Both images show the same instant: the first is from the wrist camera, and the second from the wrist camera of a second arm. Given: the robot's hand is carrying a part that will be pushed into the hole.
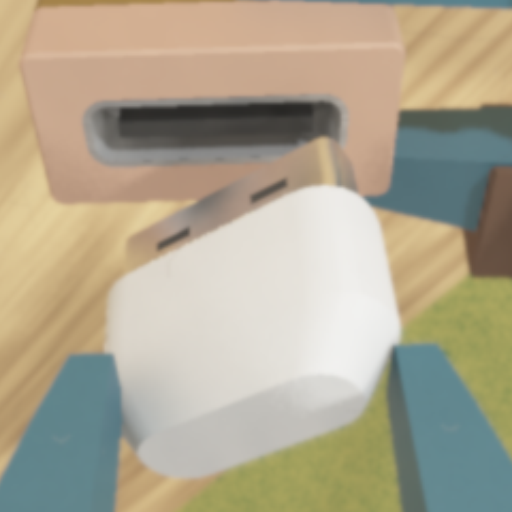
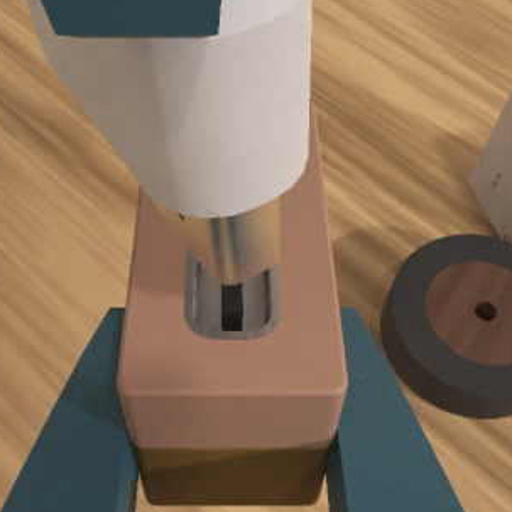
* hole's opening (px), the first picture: (216, 131)
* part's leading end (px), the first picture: (235, 207)
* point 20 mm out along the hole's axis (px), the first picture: (214, 257)
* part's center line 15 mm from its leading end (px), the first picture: (241, 315)
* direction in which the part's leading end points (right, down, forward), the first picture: [-0.05, -0.80, 0.60]
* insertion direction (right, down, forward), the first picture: [-0.02, -0.76, 0.65]
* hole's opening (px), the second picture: (232, 220)
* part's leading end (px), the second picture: (178, 179)
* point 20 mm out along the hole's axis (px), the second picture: (232, 30)
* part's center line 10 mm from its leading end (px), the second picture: (161, 83)
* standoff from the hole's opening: 7 mm
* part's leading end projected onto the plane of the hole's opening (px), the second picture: (183, 234)
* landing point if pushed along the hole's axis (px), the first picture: (234, 167)
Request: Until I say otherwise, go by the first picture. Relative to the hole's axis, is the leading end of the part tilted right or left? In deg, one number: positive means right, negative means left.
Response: -2
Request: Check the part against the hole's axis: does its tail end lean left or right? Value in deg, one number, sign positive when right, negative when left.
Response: 2
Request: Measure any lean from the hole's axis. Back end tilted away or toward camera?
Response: away
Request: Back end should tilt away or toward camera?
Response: toward
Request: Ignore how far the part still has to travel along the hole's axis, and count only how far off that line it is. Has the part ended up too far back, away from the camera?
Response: Yes
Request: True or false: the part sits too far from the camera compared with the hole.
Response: True
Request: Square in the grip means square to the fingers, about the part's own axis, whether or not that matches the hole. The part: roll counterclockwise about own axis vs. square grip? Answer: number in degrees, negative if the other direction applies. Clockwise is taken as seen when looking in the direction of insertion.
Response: 31
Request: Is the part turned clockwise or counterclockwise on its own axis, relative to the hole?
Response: counterclockwise
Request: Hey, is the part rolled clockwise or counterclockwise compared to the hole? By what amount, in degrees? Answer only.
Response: 31° counterclockwise
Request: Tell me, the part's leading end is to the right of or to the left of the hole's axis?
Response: right
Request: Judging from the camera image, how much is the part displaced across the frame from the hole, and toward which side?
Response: 2 mm toward the right
